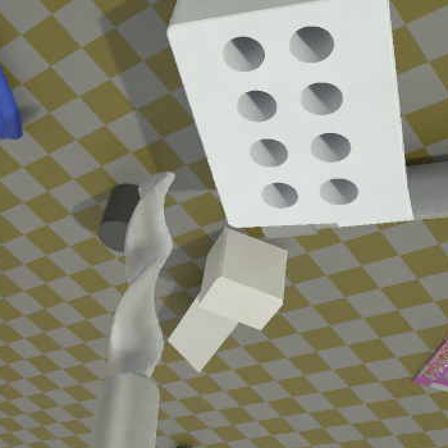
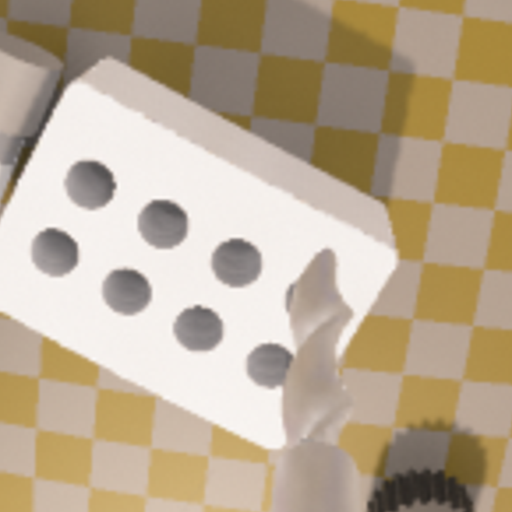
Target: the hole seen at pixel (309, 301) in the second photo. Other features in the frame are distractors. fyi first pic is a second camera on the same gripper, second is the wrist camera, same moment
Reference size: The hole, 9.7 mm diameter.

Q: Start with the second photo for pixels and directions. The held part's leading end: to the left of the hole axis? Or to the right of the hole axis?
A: Right
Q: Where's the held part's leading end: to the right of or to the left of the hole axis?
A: Right
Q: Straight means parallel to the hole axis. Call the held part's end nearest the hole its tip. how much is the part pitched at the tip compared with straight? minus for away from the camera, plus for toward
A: +8°
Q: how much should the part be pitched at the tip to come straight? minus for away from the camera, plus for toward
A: -8°
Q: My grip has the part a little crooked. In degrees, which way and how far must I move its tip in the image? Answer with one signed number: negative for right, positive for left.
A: 2°
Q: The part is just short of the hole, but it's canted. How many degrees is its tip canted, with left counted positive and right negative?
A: -2°
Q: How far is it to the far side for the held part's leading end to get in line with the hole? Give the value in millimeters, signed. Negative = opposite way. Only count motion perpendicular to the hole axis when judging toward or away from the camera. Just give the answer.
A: 17
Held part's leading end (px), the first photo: (156, 182)
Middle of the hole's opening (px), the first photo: (243, 54)
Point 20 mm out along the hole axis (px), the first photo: (233, 108)
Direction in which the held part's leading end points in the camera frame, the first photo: [0.13, -0.61, 0.78]
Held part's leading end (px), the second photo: (323, 274)
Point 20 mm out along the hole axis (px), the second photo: (309, 342)
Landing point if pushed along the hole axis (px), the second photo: (321, 212)
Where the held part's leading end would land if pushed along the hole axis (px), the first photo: (183, 85)
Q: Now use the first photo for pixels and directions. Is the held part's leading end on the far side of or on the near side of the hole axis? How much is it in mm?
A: 13 mm to the far side
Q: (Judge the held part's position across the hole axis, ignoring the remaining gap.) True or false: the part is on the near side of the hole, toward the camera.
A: False
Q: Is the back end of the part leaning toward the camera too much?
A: Yes
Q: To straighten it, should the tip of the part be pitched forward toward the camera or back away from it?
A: The tip should be pitched forward toward the camera.
